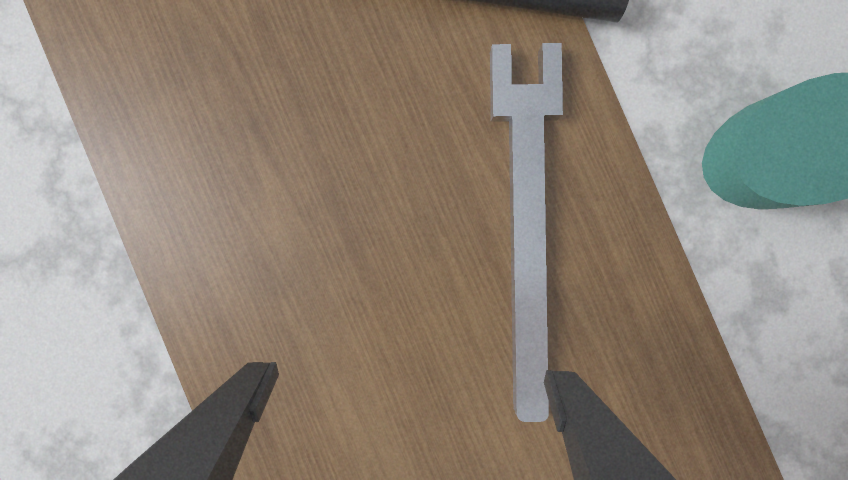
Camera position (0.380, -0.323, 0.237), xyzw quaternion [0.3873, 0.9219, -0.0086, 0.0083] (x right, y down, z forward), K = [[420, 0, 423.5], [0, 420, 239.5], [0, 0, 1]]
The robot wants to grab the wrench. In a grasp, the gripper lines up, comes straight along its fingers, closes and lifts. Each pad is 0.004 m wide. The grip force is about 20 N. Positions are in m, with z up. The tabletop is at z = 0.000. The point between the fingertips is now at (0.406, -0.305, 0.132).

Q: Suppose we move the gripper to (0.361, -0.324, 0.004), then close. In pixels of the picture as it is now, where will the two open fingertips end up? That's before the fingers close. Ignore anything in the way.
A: (395, 217) and (515, 220)

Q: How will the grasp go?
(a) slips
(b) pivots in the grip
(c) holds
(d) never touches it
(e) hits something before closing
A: e

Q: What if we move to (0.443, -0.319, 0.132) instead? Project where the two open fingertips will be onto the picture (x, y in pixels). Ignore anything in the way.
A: (135, 430) and (398, 438)

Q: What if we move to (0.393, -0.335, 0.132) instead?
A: (229, 242) and (493, 248)
